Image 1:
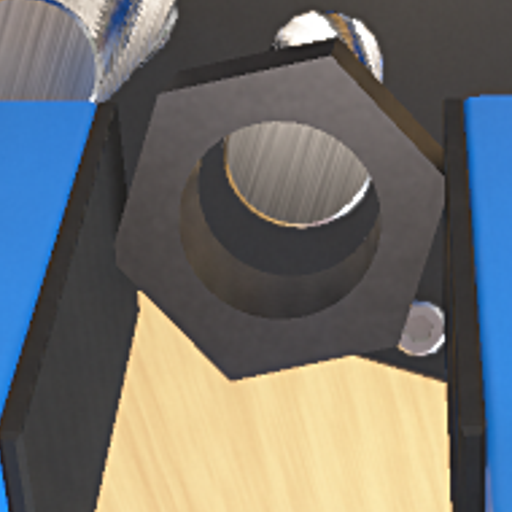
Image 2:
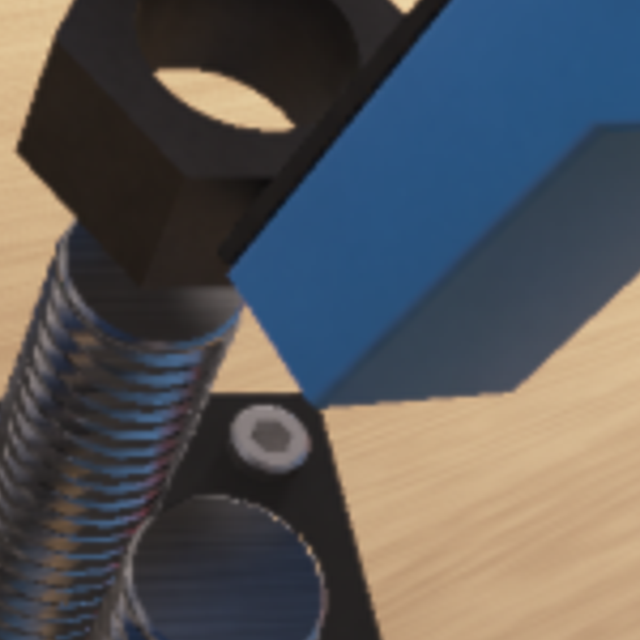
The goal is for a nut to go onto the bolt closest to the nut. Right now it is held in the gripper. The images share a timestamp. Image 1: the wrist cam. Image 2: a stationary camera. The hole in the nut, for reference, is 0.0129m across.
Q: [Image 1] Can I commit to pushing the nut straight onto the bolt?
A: Yes. It's lined up and straight, so slide it straight on.
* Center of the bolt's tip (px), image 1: (299, 154)
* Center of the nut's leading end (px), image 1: (290, 186)
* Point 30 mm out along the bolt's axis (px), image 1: (269, 256)
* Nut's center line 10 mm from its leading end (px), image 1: (280, 220)
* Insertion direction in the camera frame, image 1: [0.00, -0.15, 0.99]
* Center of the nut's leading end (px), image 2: (201, 155)
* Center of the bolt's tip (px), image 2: (155, 268)
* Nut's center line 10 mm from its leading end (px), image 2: (247, 41)
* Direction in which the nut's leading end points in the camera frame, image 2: [-0.28, 0.67, 0.69]
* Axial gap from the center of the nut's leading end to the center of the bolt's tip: 10.5 mm
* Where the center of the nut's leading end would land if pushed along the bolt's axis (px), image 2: (157, 267)
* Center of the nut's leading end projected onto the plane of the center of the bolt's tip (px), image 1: (299, 156)
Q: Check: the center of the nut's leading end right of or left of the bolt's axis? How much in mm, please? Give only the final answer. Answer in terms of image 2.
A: 0.1 mm right
